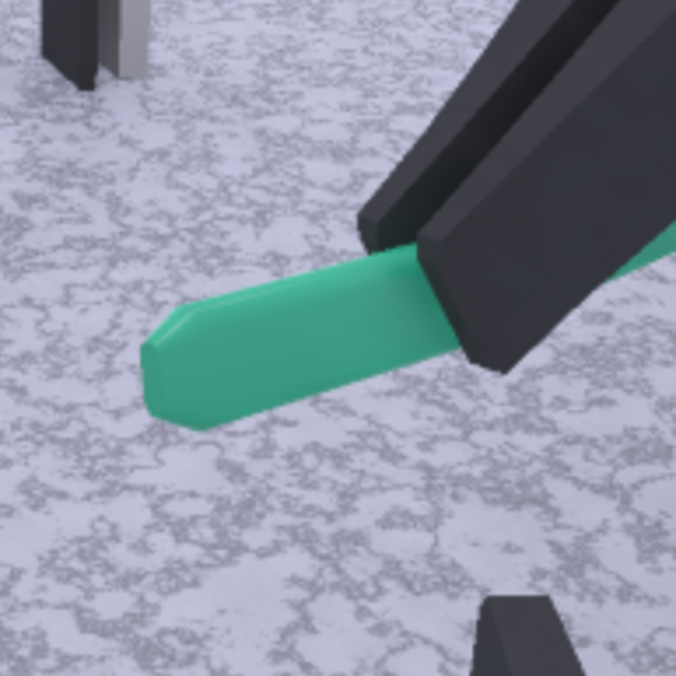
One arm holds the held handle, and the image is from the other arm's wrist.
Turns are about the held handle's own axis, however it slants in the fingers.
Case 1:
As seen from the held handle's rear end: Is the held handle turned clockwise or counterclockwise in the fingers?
Clockwise
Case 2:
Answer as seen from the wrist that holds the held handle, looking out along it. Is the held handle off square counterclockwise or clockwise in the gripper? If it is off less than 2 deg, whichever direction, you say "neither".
Clockwise
